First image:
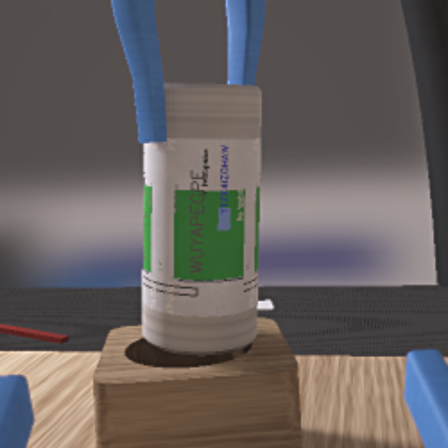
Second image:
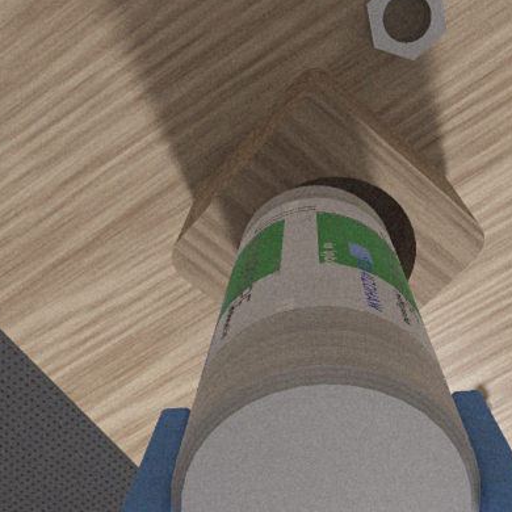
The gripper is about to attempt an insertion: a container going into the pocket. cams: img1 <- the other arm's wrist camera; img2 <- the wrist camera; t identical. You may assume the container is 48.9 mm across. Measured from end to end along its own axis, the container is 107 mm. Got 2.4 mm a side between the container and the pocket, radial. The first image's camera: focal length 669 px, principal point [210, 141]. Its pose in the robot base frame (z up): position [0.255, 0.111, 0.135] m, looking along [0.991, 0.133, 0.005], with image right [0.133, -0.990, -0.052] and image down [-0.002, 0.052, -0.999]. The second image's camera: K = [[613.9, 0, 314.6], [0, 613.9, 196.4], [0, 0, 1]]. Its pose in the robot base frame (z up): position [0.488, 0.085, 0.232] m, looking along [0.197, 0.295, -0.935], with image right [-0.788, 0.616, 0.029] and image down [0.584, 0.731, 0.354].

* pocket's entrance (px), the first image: [188, 346]
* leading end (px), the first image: [199, 336]
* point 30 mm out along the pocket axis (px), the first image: [184, 275]
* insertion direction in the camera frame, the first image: [0.05, 1.00, -0.01]
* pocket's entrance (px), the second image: [334, 254]
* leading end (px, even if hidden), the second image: [315, 257]
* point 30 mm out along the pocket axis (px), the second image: [340, 301]
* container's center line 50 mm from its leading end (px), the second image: [318, 332]
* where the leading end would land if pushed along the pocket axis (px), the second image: [315, 252]
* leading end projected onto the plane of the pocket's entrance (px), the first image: [200, 343]
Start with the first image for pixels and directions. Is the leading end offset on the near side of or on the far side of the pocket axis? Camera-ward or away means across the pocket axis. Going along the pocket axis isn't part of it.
far side
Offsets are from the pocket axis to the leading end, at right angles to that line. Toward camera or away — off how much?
3.8 mm away from the camera.
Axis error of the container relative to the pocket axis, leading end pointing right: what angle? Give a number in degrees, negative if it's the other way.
-3.8
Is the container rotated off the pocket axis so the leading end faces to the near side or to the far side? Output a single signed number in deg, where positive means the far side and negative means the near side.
3.1
